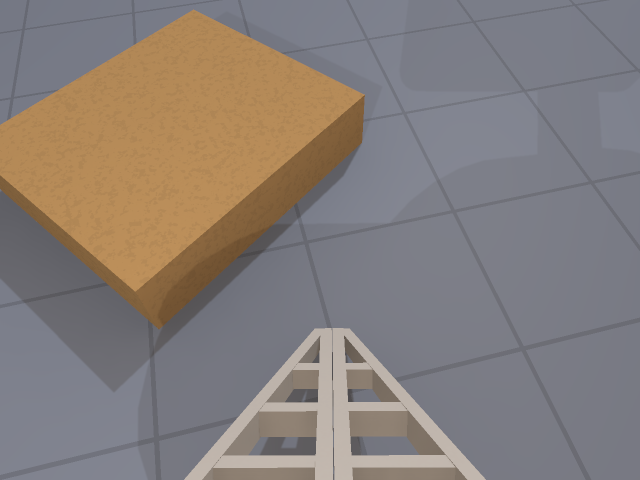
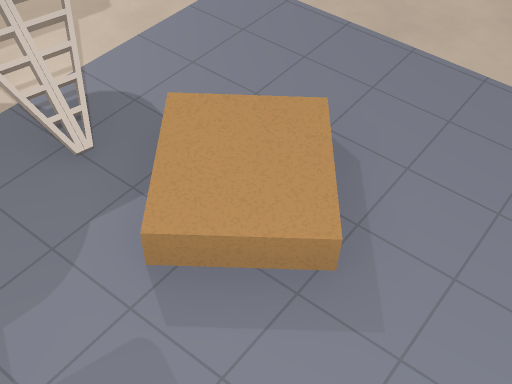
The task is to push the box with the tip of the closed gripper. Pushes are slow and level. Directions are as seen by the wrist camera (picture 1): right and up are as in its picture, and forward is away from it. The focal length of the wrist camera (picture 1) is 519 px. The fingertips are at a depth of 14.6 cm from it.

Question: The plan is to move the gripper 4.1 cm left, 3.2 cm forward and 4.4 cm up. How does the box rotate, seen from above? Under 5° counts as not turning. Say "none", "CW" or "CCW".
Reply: none

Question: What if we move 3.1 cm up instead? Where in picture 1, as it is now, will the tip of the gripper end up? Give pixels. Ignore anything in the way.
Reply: (332, 224)
